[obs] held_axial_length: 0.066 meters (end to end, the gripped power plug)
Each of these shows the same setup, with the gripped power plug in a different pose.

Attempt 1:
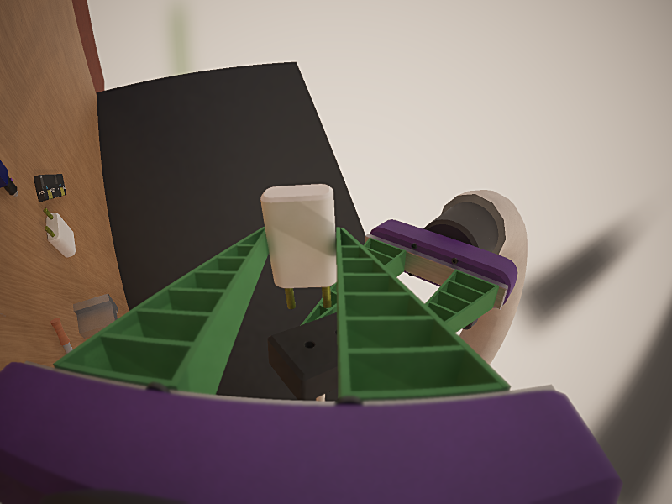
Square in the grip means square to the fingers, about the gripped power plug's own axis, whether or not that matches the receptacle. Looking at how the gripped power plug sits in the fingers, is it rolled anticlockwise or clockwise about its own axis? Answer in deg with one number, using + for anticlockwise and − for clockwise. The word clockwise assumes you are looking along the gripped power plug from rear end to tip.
0
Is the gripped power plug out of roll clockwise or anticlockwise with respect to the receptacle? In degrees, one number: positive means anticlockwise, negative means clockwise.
-36
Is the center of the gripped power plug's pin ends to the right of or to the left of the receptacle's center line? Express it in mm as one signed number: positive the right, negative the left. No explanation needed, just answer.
-9
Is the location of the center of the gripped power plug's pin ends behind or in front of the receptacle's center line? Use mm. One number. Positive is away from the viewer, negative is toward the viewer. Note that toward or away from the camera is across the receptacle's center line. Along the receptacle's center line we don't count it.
13
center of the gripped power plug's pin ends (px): [309, 306]
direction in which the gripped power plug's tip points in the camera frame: [0.05, 0.84, 0.53]
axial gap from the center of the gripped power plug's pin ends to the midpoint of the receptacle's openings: 10 mm

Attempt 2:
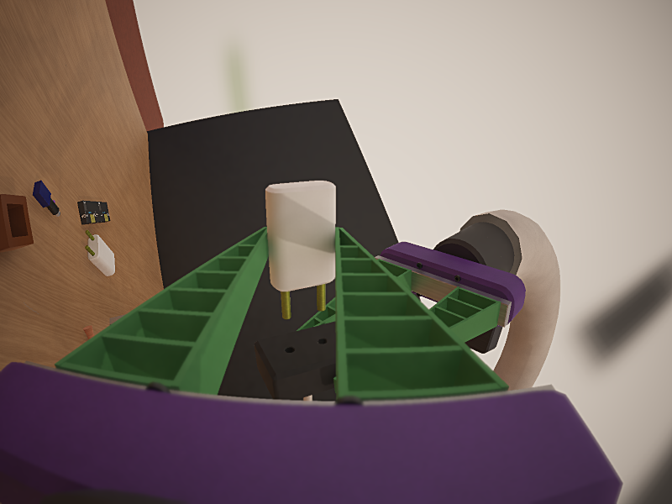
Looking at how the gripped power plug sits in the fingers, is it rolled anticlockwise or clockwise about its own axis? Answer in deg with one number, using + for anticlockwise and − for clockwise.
27
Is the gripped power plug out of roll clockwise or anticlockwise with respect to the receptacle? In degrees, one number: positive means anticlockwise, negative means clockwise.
0
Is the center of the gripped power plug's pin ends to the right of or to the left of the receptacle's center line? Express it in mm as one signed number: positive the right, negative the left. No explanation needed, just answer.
0
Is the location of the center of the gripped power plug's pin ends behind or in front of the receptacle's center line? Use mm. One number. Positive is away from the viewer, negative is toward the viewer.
0
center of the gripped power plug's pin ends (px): [304, 313]
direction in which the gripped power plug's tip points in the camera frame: [-0.01, 0.94, 0.35]
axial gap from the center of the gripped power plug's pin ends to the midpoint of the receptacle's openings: 20 mm

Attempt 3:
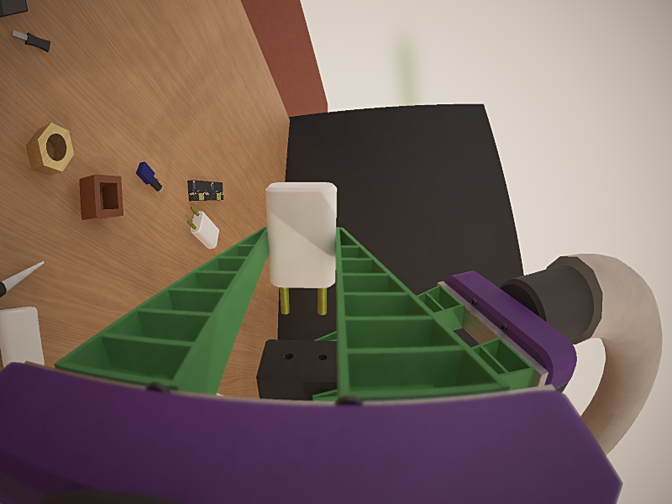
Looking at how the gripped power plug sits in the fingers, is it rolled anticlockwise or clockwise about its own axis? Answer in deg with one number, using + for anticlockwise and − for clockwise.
0
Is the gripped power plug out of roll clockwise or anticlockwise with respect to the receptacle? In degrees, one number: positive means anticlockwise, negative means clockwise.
0
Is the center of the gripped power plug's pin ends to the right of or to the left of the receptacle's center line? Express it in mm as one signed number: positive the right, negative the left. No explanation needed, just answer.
0
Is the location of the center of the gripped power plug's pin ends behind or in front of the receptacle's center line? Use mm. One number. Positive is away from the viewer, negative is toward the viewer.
0
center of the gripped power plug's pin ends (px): [303, 313]
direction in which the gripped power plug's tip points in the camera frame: [-0.02, 0.93, 0.37]
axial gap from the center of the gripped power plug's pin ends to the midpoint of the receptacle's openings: 28 mm

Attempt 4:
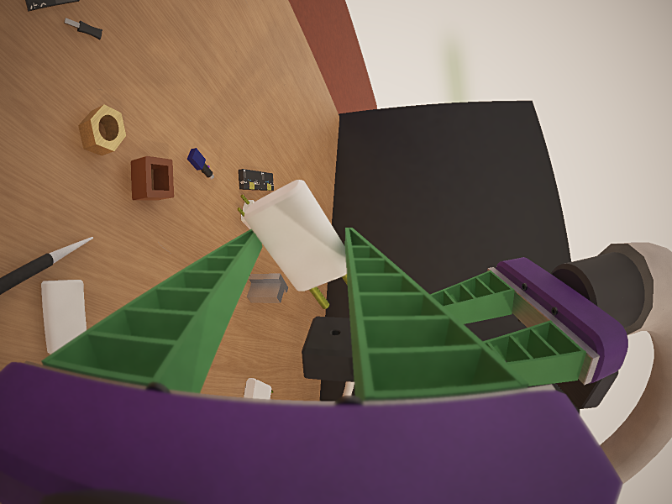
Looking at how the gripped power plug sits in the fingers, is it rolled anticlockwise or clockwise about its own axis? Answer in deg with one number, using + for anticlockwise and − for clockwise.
-5
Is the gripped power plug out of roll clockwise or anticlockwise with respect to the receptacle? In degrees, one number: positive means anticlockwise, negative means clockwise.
0
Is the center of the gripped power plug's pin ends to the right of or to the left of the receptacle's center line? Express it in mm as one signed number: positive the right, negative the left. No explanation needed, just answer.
-6
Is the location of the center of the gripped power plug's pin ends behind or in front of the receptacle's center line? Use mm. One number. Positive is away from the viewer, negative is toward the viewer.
1
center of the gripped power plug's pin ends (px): [342, 300]
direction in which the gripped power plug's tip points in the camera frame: [0.48, 0.75, 0.45]
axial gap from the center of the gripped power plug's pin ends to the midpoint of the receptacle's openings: 20 mm

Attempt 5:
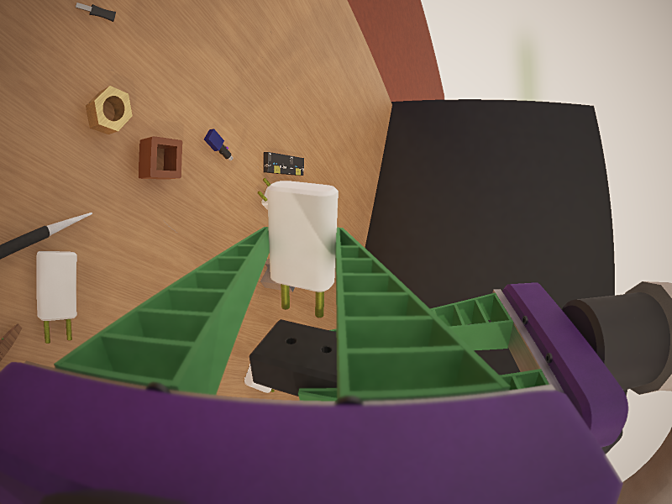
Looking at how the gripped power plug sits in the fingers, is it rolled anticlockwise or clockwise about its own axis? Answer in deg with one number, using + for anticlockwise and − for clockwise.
-20
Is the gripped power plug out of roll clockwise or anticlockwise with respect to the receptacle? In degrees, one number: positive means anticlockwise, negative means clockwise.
-1
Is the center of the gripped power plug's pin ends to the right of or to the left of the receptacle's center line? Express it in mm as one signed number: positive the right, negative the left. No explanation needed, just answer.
-3
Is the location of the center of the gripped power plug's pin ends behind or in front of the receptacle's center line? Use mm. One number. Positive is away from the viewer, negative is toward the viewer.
14
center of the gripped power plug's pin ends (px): [302, 312]
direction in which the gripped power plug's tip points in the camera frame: [-0.04, 0.91, 0.40]
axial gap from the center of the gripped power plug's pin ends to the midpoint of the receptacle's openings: 11 mm

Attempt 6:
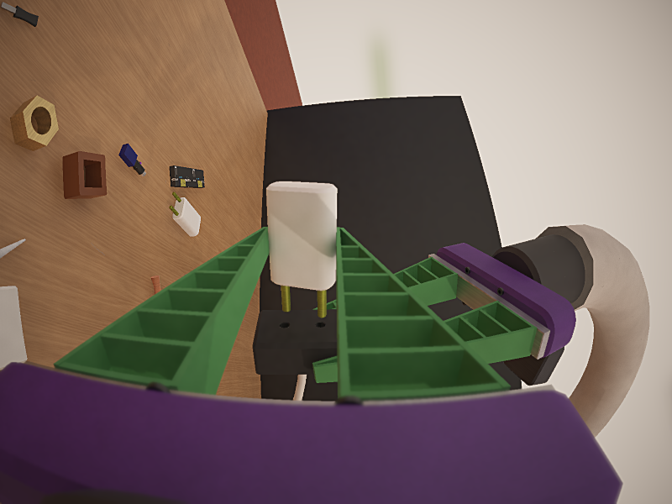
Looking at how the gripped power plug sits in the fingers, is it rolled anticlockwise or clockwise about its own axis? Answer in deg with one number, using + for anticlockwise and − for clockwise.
-15
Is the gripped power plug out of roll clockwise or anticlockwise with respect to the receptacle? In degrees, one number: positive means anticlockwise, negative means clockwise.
-19
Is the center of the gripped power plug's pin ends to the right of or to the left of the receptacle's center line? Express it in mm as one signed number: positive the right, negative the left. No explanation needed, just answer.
1
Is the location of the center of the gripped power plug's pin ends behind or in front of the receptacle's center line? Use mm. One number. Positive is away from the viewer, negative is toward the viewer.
-3
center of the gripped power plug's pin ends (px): [303, 313]
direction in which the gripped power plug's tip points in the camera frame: [-0.02, 0.93, 0.37]
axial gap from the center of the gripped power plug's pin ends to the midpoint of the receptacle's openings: 9 mm
